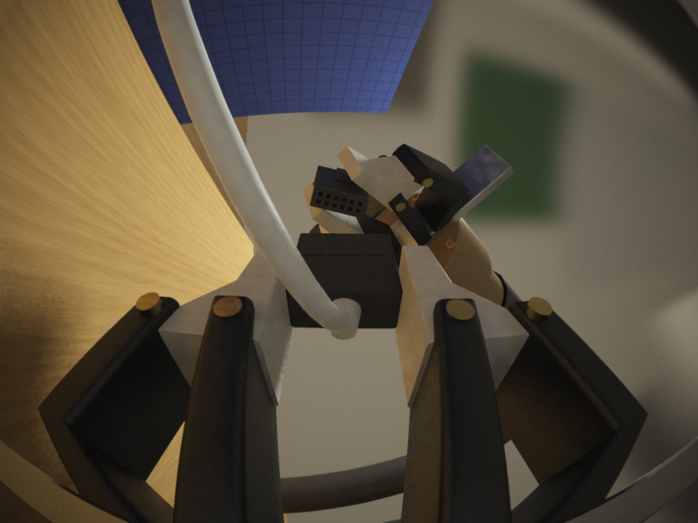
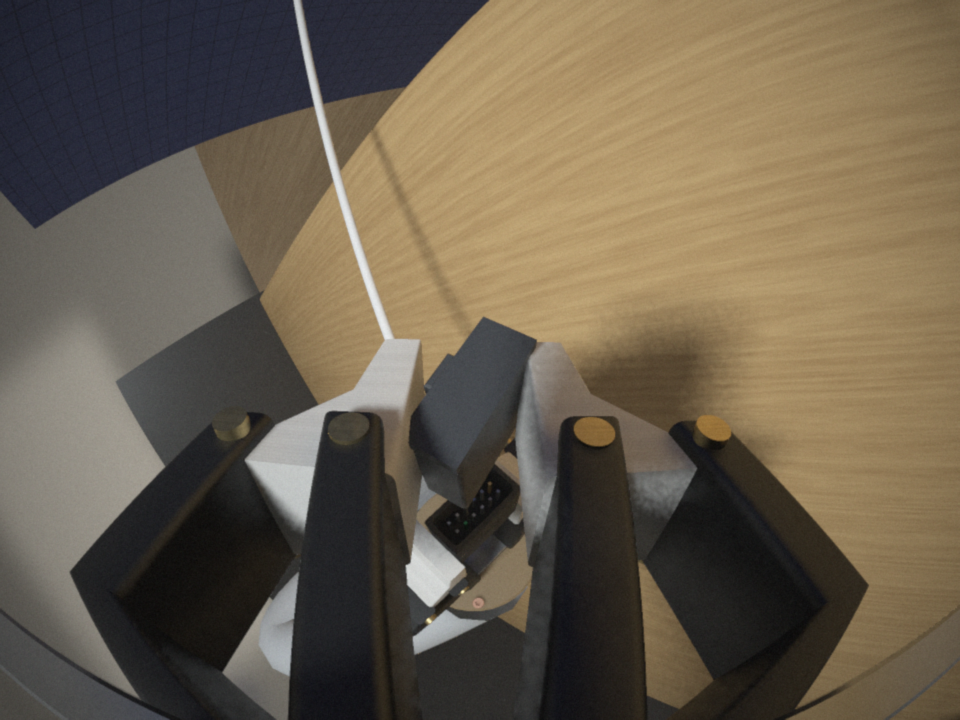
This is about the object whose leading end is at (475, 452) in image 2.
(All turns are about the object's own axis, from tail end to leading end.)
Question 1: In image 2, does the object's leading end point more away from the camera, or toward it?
Away
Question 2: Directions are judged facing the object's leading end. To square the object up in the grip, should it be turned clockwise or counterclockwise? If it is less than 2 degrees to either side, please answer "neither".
Clockwise
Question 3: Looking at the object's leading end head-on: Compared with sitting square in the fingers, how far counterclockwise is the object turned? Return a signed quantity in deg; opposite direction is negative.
29
